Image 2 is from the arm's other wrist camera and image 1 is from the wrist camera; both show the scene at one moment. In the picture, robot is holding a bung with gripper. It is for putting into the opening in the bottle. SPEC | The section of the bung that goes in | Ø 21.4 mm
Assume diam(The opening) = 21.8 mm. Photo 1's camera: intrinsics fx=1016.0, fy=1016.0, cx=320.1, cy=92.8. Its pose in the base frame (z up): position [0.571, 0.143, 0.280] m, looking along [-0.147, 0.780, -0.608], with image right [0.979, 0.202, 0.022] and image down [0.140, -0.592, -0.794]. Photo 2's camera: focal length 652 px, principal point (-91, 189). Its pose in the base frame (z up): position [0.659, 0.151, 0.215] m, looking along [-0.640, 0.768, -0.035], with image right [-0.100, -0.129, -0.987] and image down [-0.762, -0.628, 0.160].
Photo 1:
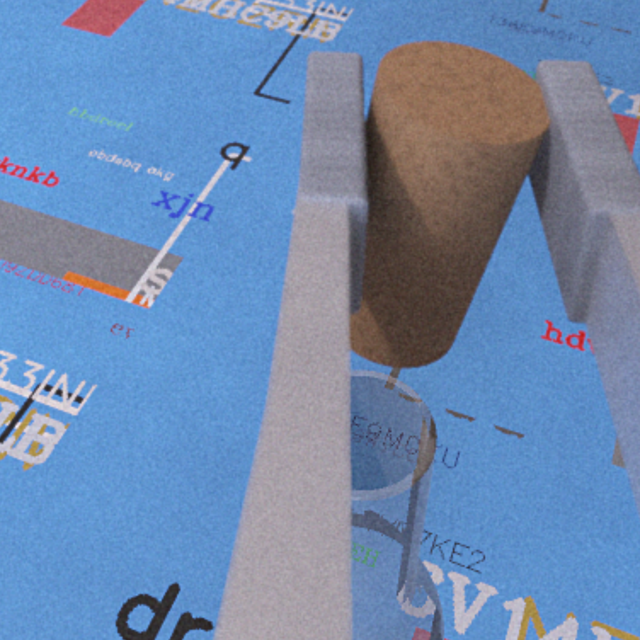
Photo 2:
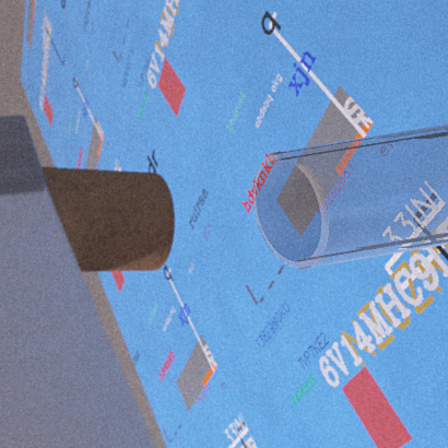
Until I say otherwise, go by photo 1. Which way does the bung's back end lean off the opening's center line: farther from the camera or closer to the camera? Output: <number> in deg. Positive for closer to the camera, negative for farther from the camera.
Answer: -5
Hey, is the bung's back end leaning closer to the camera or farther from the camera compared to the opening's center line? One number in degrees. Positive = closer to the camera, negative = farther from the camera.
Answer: -5
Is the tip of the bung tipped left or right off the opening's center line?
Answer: Left
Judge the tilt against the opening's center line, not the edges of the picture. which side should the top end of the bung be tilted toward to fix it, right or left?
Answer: left
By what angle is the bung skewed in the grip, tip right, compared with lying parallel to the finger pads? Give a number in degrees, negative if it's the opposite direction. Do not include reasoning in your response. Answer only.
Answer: -9
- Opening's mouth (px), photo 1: (362, 430)
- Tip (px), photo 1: (390, 314)
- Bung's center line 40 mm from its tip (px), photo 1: (463, 94)
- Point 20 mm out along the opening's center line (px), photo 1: (368, 353)
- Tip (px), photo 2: (152, 221)
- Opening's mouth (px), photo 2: (286, 210)
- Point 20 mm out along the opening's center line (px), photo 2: (193, 225)
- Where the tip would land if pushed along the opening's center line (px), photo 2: (288, 198)
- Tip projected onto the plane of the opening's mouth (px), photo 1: (378, 430)
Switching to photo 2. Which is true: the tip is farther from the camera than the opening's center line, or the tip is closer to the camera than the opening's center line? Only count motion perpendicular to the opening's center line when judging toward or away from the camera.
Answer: Closer
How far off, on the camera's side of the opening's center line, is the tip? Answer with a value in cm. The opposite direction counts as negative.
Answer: 0.16
